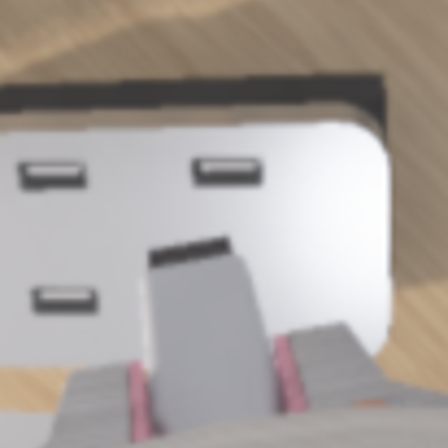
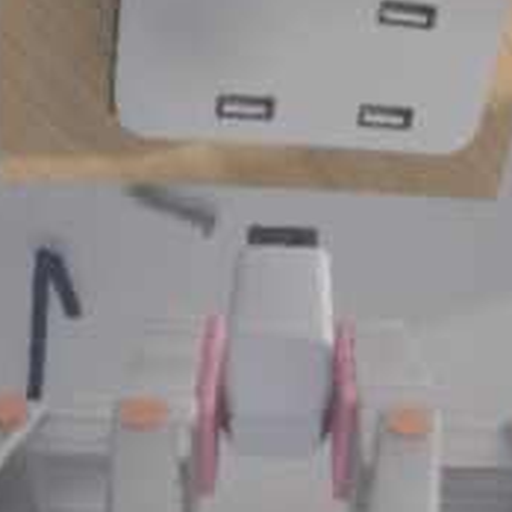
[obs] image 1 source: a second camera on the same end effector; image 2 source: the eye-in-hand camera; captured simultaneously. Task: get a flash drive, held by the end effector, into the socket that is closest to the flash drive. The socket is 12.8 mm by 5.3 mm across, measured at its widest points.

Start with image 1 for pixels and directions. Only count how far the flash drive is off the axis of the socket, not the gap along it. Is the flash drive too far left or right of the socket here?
left

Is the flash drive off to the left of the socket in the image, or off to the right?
It's off to the left.

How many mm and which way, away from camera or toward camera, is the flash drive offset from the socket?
3.6 mm toward the camera.

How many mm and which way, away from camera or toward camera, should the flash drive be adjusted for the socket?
3.6 mm away from the camera.

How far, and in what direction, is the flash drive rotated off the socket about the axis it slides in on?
6 degrees counterclockwise

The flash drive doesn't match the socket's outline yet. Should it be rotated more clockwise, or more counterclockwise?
It should be rotated more clockwise.

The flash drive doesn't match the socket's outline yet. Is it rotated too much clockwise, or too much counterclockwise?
It's rotated too much counterclockwise.

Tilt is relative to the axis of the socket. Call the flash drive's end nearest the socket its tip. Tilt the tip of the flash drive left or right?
Right
